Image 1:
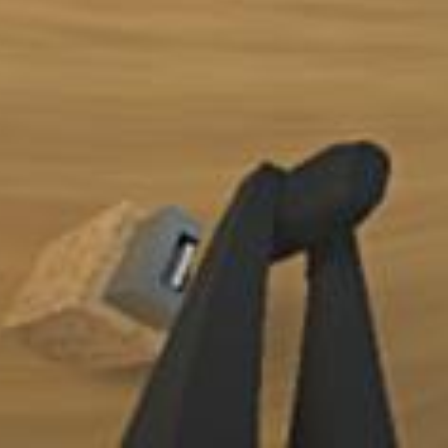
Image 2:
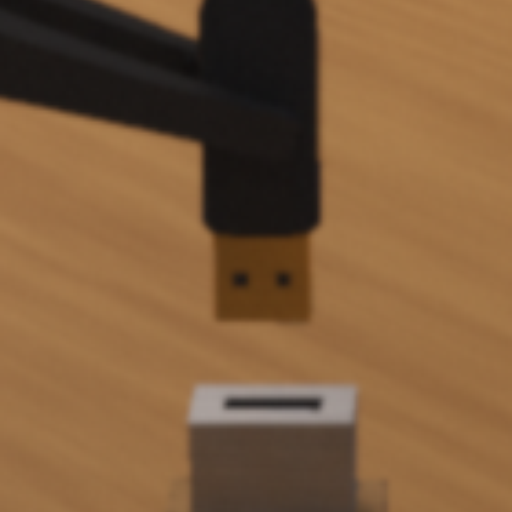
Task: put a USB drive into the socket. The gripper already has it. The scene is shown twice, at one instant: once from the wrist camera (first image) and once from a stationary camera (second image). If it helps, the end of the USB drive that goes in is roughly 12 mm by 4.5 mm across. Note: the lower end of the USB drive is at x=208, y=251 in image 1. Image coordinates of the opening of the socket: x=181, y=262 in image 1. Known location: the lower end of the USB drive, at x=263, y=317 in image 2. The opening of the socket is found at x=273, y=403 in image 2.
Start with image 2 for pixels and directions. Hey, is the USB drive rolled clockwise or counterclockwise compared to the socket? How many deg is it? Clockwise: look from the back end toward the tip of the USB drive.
0 degrees
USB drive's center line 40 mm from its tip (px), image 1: x=346, y=185
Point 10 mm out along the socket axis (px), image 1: x=208, y=250
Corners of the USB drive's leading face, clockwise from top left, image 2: x=216, y=311, x=312, y=311, x=310, y=323, x=214, y=323
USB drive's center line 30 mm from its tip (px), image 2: x=259, y=87
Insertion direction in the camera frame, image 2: [0.01, 0.95, 0.31]
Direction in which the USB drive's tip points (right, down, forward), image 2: [0.01, 0.95, 0.31]
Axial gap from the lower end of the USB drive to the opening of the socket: 11.3 mm
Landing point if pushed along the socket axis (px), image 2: x=265, y=401
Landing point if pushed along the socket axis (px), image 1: x=177, y=265
